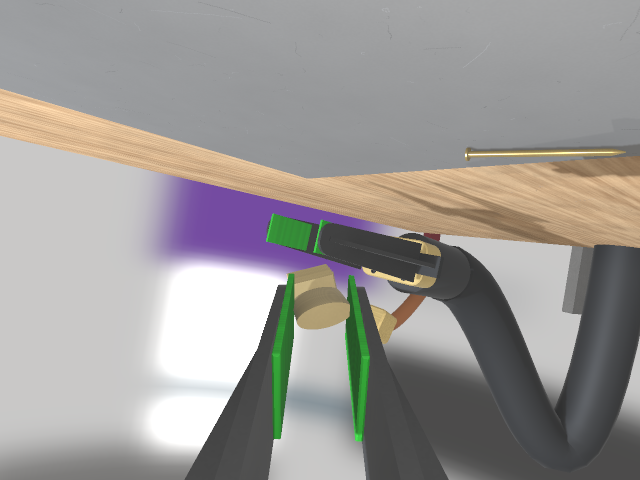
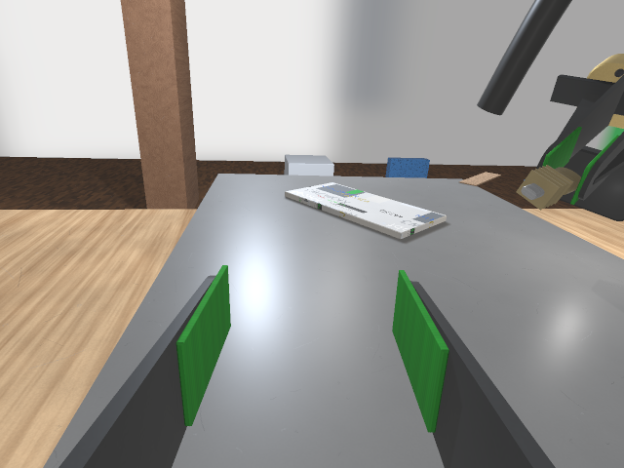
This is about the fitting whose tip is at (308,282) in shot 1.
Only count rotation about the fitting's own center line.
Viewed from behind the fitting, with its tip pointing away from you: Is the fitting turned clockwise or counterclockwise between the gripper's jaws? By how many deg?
counterclockwise, 14°
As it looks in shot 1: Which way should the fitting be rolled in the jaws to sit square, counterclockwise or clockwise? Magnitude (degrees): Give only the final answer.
clockwise, 14°
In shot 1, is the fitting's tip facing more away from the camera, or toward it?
away
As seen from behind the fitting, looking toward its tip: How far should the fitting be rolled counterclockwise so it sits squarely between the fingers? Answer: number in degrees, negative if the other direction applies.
-14
